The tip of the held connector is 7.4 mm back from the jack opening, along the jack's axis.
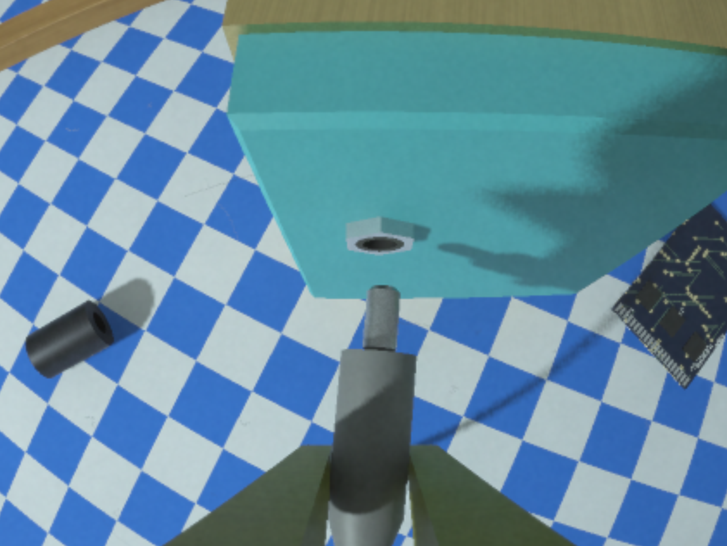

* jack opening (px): x=379, y=244
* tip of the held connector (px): x=384, y=287
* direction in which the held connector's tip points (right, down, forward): [0.08, -0.93, 0.35]
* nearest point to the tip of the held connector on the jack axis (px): x=380, y=287
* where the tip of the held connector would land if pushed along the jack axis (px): x=383, y=244

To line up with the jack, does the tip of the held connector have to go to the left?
yes

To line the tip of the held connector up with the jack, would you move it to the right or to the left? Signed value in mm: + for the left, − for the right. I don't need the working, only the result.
1

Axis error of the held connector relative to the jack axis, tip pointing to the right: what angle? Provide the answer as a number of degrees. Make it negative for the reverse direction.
5

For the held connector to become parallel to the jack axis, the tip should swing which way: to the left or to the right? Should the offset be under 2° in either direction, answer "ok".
left
